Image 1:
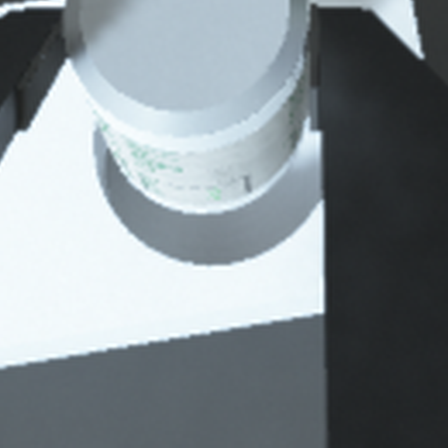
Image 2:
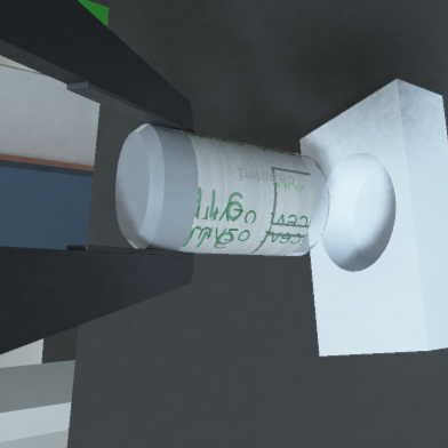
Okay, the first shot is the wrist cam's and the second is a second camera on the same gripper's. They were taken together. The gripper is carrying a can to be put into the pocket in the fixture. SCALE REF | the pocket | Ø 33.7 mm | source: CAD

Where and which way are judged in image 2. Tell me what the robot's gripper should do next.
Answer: It's lined up and straight, so guide it straight in.
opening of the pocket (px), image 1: (215, 134)
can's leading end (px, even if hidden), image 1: (207, 109)
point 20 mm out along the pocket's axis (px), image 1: (207, 96)
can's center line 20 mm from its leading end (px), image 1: (198, 65)
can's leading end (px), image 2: (304, 206)
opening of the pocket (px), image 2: (353, 212)
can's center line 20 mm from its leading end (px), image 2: (233, 198)
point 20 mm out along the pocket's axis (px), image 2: (295, 206)
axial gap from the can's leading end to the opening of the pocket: 17.9 mm
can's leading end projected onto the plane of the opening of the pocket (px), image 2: (356, 212)
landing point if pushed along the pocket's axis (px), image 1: (215, 142)
